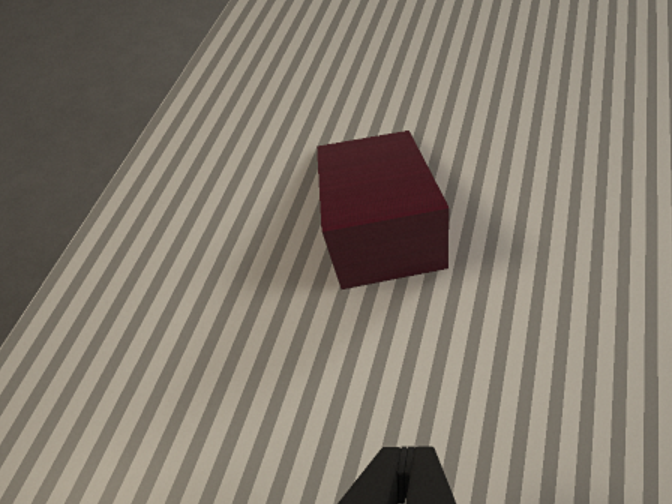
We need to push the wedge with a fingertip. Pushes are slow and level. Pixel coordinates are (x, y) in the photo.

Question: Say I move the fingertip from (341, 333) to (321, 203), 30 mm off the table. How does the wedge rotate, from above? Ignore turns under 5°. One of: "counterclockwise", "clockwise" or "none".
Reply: clockwise
